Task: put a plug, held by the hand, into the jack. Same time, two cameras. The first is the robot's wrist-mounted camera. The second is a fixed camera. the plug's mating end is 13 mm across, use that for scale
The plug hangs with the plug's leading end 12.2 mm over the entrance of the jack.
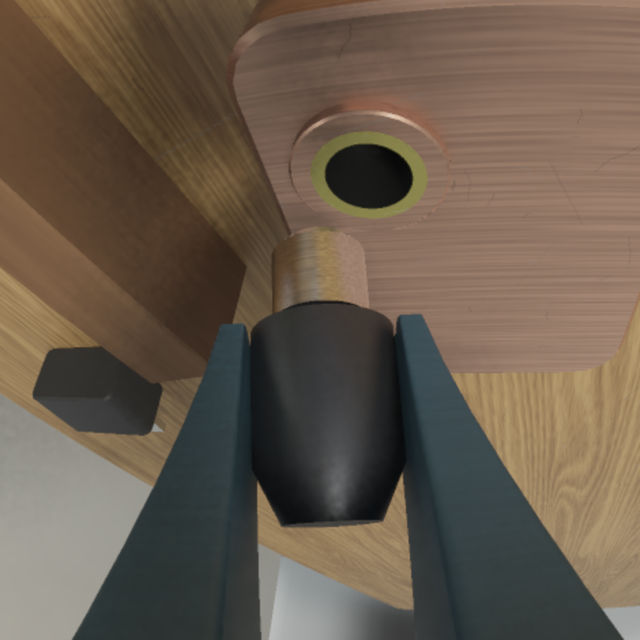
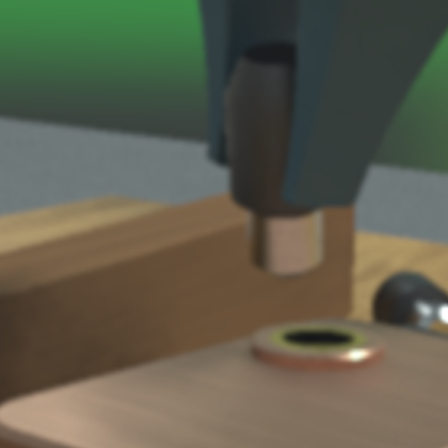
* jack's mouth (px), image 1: [368, 177]
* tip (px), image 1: [317, 244]
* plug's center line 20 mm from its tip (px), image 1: [324, 378]
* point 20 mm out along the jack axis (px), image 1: [357, 279]
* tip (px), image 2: [286, 267]
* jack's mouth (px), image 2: [318, 338]
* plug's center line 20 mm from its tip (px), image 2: [282, 161]
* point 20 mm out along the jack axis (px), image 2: [319, 228]
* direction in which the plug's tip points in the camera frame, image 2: [-0.02, 0.80, 0.60]
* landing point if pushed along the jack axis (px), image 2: [285, 333]
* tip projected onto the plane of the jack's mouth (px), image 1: [327, 186]

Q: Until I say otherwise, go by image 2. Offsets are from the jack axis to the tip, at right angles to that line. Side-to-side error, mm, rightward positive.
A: -6.0 mm

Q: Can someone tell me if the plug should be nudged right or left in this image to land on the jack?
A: It should be nudged right.

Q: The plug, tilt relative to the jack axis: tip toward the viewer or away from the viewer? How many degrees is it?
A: 14 deg away

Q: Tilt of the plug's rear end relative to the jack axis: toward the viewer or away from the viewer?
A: toward

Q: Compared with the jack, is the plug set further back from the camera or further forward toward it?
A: Further back

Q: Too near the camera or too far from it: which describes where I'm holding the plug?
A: Too far from it.

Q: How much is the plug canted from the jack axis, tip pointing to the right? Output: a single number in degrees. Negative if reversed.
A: +2

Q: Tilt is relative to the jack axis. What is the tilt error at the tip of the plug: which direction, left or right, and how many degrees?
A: Right, 2°

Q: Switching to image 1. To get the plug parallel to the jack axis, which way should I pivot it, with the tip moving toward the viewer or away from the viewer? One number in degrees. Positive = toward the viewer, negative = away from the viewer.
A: -9
